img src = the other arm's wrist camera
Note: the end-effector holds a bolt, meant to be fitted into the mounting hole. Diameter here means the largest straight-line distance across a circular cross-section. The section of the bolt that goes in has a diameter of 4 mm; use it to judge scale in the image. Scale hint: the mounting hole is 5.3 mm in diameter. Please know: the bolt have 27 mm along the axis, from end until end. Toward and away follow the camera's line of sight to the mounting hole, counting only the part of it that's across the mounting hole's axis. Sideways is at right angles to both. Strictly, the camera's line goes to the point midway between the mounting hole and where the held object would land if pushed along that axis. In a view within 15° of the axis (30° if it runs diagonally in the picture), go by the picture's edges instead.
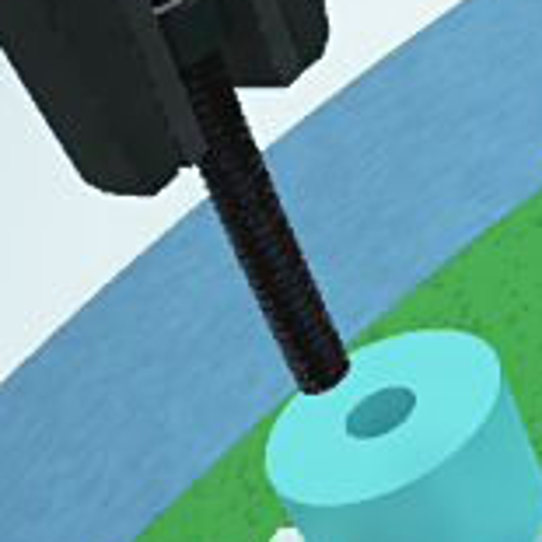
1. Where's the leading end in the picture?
(325, 376)
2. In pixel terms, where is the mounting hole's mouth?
(380, 412)
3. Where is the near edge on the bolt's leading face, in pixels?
(331, 390)
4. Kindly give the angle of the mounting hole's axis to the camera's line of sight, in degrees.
57°
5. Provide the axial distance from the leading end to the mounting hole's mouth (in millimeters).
5.4 mm
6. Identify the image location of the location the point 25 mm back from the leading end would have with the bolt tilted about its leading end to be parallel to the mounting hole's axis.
(180, 31)
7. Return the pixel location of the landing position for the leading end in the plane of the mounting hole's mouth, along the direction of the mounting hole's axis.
(354, 438)
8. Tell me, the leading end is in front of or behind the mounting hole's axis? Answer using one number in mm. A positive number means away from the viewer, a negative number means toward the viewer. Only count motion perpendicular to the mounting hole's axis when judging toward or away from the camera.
-1.4
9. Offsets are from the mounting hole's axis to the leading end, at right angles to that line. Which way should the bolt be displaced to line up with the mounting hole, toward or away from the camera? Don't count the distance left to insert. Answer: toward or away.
away
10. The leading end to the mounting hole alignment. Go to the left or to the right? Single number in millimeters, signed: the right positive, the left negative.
2.3
